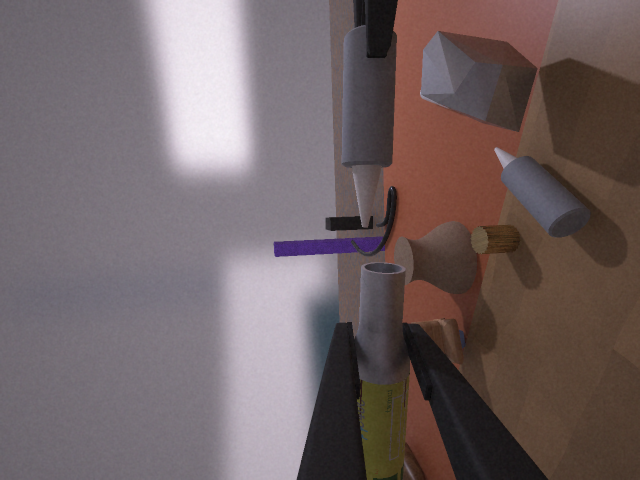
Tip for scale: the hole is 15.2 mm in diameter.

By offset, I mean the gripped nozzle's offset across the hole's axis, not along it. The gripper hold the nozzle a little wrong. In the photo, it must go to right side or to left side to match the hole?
Right side

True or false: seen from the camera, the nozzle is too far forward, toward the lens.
True

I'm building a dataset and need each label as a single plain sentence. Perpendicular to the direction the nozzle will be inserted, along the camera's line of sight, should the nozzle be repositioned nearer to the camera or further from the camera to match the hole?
It should be repositioned further from the camera.

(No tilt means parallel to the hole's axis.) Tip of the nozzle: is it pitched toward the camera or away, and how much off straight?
Toward, 4°

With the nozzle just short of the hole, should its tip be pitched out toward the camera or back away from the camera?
Back away from the camera

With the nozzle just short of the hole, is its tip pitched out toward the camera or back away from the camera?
Out toward the camera
